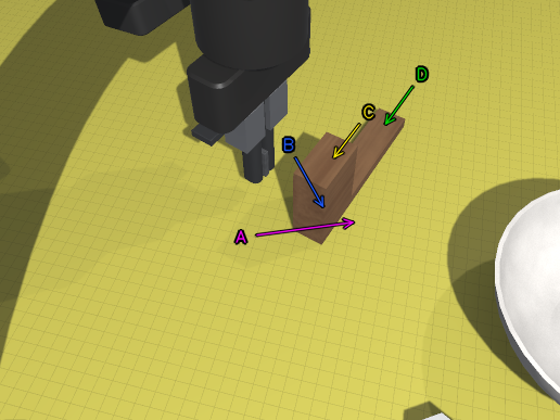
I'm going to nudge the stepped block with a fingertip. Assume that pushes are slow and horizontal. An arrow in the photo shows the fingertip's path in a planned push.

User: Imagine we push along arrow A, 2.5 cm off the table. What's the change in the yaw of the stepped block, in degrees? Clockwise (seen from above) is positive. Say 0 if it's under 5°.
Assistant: -31

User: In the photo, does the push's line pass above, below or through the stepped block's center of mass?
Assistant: Below it

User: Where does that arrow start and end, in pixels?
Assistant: From (256, 235) to (352, 222)
